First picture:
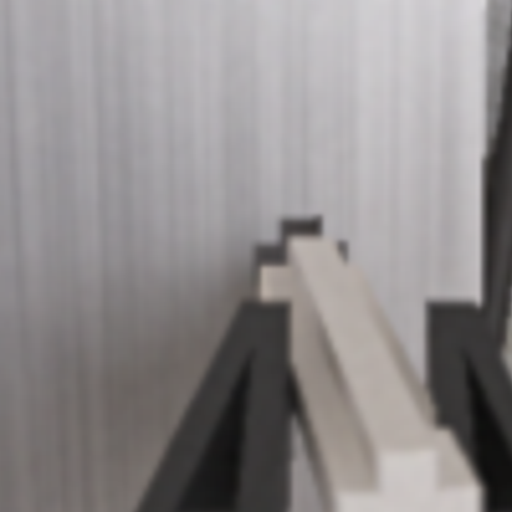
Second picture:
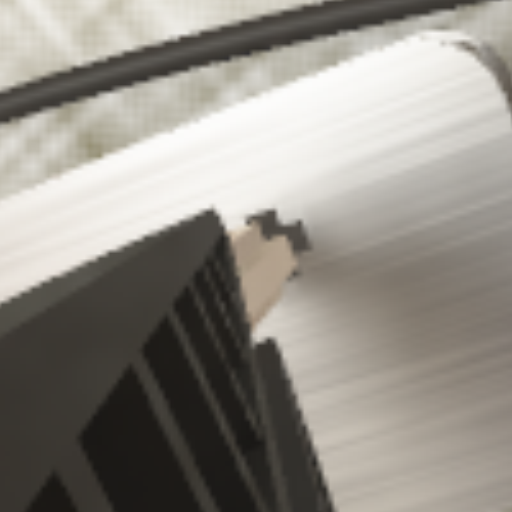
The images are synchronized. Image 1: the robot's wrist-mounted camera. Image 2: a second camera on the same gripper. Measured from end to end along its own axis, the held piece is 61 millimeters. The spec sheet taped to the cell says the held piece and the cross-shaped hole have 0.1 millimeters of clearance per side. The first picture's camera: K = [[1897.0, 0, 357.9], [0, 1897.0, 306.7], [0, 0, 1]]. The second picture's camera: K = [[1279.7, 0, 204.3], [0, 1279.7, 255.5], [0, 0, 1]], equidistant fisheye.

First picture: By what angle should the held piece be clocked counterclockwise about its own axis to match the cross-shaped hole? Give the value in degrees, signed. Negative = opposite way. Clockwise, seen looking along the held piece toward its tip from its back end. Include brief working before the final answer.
Across its tip, its midline runs from [261, 286] to [358, 283]
Matched to the cross-shaped hole, that would run from [261, 286] to [358, 283]
So it's rolled about 0°
Answer: 0
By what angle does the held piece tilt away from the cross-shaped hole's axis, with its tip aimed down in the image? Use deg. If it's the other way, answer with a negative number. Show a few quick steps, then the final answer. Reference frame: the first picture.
Tip at [310, 284]
50 mm back along its center line: [383, 463]
If it were straight, that would be at [382, 463]
The difference has a component of 0.0 px up in the image
At about 13.79 px/mm, that's 0.0 / 13.79 = 0.0 mm
Its back end leans asin(0.0 / 50) = 0° that way
Answer: 0
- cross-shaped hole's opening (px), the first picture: [300, 263]
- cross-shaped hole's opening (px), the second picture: [272, 247]
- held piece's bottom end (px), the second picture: [256, 261]
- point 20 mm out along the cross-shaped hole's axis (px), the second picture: [234, 285]
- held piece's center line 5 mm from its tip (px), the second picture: [247, 271]
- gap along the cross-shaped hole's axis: 8.6 mm
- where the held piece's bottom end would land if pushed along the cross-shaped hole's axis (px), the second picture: [272, 246]
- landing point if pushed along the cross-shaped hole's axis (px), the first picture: [301, 263]
